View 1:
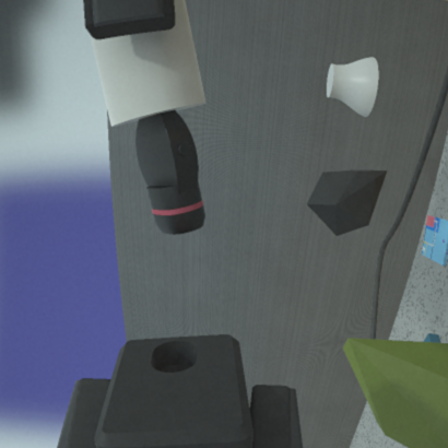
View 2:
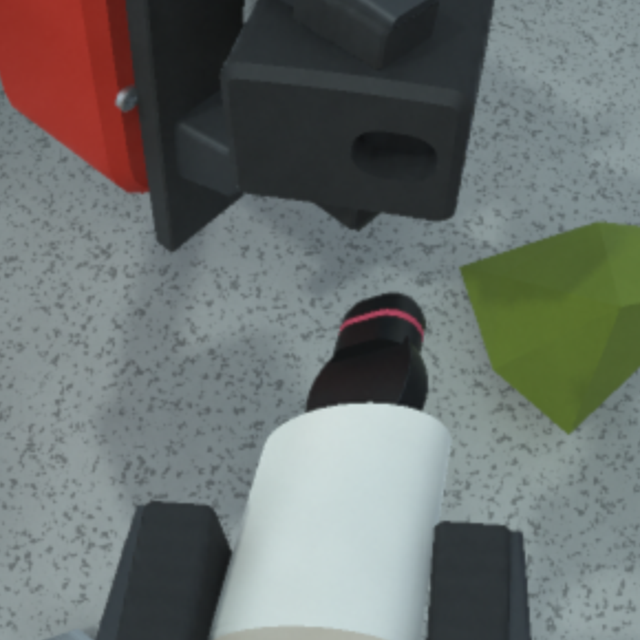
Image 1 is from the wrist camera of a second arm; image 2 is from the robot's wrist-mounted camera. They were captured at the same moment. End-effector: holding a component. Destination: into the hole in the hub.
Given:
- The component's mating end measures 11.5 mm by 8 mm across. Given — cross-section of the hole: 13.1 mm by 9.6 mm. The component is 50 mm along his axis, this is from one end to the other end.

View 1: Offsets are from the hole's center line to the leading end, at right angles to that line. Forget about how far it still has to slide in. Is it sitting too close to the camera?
No

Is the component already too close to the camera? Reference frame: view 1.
No

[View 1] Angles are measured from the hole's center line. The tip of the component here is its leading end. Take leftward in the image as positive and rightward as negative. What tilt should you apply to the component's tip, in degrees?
9°

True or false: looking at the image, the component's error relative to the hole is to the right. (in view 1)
True

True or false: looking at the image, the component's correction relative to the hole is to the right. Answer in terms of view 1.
False
